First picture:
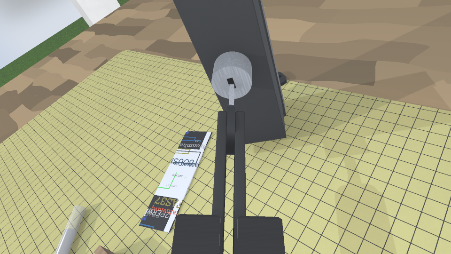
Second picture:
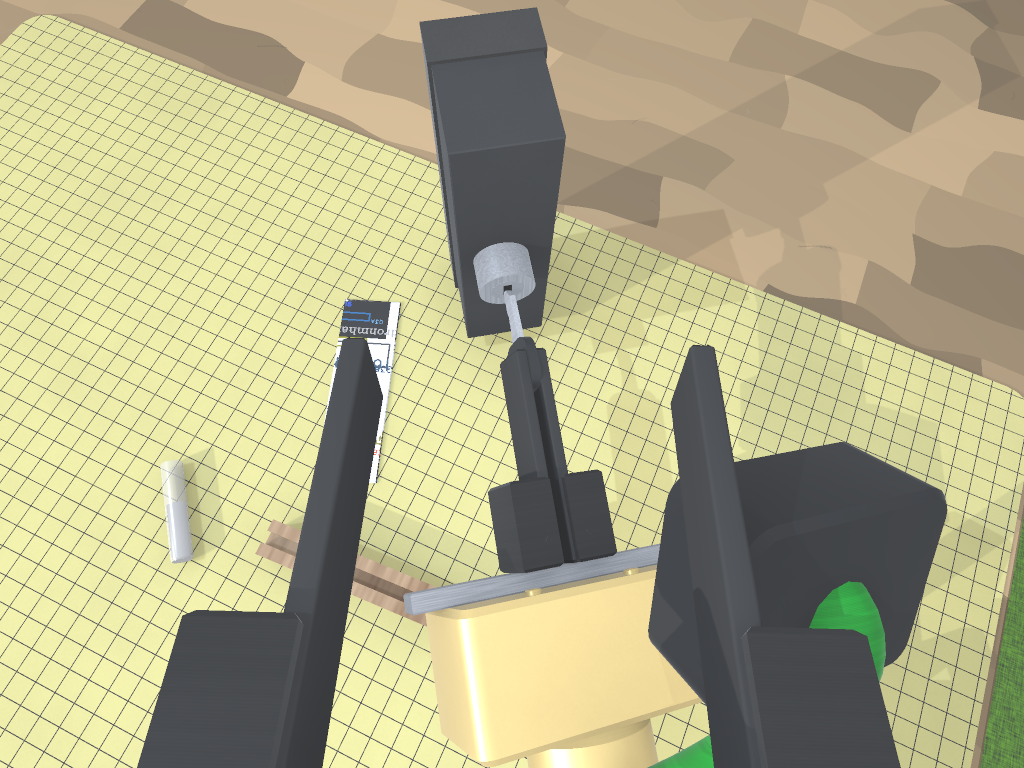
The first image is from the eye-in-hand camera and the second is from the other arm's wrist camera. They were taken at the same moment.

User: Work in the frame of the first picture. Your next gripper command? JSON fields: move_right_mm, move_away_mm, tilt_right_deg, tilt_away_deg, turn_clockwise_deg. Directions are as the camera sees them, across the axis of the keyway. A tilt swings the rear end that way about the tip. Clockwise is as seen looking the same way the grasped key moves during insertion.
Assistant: {"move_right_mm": -0.3, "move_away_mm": -0.8, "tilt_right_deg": -2, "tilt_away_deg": -3, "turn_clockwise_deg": -18}
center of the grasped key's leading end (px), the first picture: (231, 85)
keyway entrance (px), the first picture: (231, 83)
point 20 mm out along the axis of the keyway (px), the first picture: (229, 110)
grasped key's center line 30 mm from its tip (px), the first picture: (230, 130)
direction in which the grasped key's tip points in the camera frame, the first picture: [0.03, -0.77, 0.64]
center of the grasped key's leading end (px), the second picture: (507, 291)
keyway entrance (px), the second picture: (507, 289)
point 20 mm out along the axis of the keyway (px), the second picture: (517, 339)
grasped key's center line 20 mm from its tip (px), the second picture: (518, 342)
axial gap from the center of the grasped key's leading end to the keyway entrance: 0.2 mm
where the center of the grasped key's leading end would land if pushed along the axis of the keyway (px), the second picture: (507, 290)
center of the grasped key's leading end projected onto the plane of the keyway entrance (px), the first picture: (231, 84)
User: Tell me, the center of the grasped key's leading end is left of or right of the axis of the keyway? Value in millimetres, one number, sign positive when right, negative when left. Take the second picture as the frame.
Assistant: -0.1
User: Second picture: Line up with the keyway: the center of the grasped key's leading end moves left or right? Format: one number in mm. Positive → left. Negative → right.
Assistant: -0.1
